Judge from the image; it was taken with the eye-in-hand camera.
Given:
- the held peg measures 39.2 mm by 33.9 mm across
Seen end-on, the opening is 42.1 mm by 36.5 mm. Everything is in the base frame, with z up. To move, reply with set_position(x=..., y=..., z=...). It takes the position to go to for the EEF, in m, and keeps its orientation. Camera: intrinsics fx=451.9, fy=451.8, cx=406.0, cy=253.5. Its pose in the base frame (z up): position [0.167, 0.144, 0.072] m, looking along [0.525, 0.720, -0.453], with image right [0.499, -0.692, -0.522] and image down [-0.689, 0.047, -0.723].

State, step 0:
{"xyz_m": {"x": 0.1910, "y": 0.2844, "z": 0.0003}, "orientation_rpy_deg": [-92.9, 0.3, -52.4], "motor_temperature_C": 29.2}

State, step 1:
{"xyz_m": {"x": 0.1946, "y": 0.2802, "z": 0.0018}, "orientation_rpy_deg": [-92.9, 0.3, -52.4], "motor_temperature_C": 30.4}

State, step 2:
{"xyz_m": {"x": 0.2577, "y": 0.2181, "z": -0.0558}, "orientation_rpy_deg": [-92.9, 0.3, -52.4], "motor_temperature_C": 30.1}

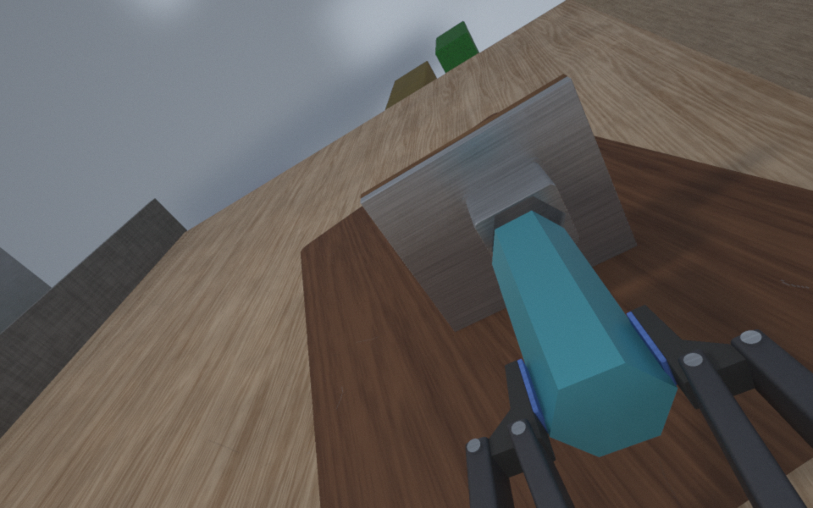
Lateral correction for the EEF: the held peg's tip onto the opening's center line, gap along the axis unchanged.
set_position(x=0.2598, y=0.2154, z=-0.0565)
